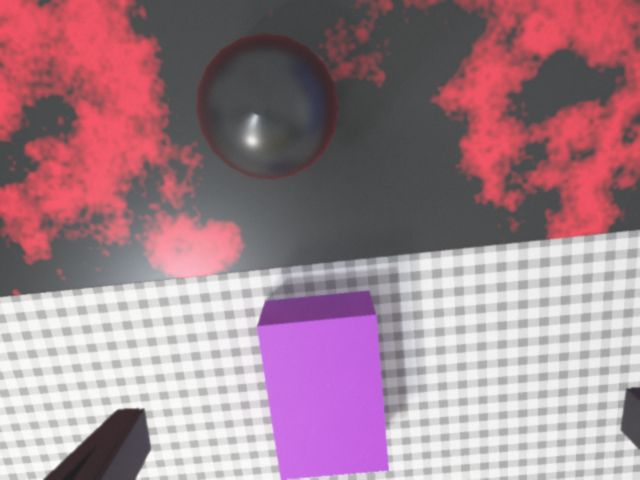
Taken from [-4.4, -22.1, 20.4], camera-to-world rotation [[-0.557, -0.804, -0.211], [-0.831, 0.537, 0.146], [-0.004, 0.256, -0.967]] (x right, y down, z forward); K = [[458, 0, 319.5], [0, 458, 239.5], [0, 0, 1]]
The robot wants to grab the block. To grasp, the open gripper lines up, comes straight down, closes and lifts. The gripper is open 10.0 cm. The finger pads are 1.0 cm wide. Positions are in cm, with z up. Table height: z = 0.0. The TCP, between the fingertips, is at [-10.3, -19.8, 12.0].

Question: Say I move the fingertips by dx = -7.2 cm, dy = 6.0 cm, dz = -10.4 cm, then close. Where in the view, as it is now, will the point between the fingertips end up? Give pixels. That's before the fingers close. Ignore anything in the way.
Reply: [329, 449]

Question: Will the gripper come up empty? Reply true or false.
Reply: false
